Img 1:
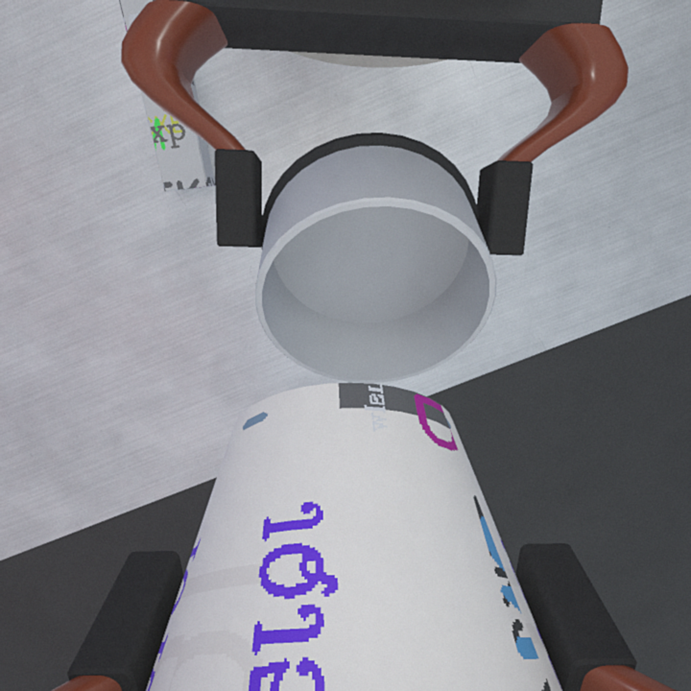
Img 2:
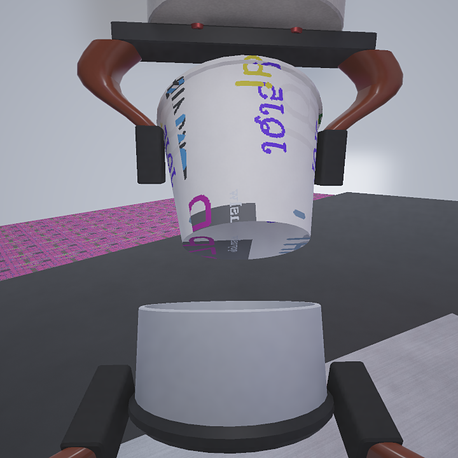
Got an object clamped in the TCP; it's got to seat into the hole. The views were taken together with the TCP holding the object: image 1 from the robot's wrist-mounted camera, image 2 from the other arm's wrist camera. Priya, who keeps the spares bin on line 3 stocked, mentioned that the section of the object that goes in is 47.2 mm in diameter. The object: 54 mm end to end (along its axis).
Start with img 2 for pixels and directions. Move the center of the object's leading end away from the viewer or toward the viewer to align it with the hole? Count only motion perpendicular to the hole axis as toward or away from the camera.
toward
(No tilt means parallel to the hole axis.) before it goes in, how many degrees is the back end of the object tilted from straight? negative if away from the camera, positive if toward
-9°
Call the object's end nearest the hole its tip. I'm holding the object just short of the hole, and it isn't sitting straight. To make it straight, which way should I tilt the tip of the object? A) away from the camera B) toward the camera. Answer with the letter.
A
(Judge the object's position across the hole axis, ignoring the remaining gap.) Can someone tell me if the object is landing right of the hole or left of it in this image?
It's landing right of it.
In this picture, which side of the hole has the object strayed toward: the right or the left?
It has strayed toward the right.
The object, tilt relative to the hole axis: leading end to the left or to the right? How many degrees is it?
2° right
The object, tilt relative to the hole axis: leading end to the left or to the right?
right
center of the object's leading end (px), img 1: (343, 437)
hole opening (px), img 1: (375, 308)
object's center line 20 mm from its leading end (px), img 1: (346, 534)
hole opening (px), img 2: (229, 304)
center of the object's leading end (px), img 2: (245, 244)
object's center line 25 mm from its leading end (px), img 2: (242, 184)
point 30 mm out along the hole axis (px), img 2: (228, 207)
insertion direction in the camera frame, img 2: [0.01, 0.98, -0.19]
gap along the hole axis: 21.0 mm
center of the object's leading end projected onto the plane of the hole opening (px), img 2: (247, 301)
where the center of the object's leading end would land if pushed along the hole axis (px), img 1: (342, 365)
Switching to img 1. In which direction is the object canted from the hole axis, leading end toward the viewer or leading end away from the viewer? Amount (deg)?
9° toward
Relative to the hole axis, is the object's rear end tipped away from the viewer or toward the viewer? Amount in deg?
9° away
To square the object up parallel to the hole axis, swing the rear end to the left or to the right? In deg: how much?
0°
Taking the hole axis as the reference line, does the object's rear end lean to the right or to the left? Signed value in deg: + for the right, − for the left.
0
